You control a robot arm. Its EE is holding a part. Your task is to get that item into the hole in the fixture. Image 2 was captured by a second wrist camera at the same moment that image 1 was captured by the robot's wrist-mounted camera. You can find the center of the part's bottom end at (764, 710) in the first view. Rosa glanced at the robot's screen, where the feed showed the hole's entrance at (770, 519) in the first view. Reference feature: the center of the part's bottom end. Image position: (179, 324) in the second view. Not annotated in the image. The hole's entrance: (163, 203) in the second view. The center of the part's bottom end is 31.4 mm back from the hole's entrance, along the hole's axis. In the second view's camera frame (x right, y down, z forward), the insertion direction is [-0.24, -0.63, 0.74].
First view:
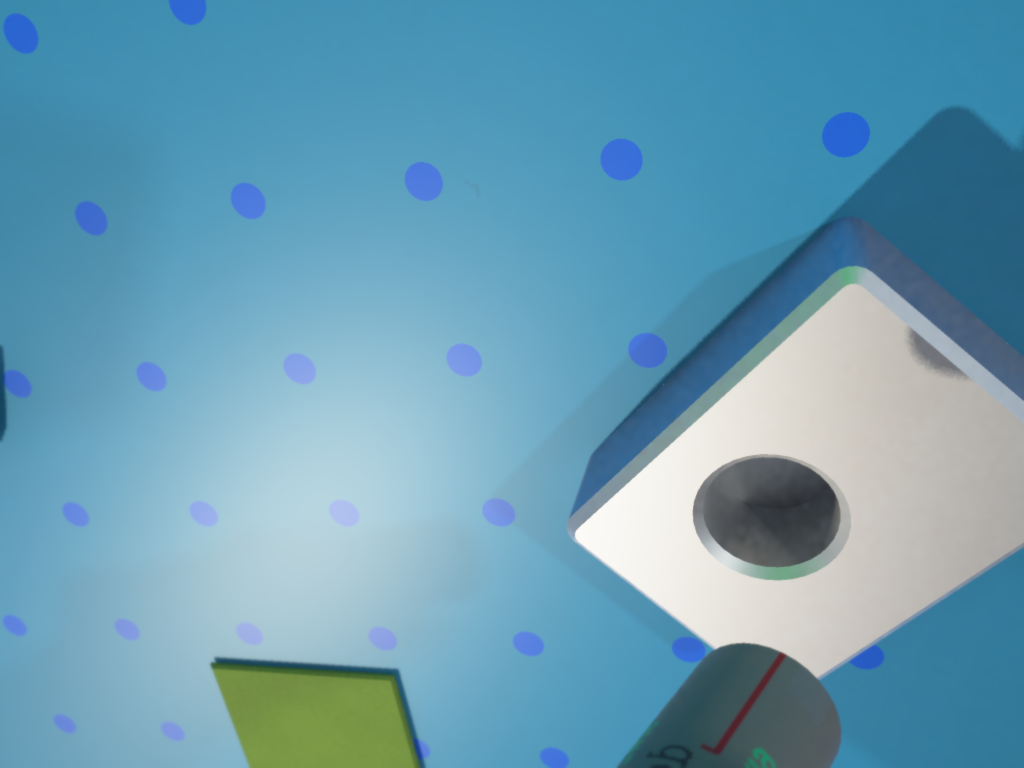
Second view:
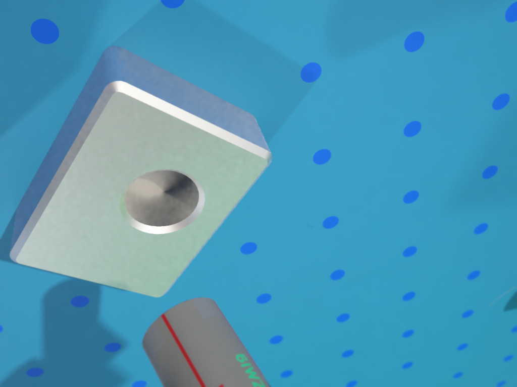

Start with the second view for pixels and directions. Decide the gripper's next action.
Swing the part's tail end 19° to the left and 8° nearer to the camera, pivoting on its leading end. Move the part 1.0 mm nearer to the camera. Then slide it straight in.
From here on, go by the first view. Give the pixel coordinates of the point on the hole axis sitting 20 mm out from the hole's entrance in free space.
(762, 634)
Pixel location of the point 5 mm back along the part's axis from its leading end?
(744, 741)
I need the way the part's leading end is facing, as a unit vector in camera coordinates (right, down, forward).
[0.55, -0.30, 0.78]
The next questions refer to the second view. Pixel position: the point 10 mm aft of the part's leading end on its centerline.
(207, 371)
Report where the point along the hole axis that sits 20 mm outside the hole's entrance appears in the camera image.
(174, 271)
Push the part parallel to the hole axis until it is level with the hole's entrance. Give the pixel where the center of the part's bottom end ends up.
(161, 206)
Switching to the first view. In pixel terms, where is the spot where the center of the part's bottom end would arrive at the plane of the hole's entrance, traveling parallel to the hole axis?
(775, 512)
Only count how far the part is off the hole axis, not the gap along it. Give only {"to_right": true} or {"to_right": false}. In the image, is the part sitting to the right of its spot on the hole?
{"to_right": true}
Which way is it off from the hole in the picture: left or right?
Right
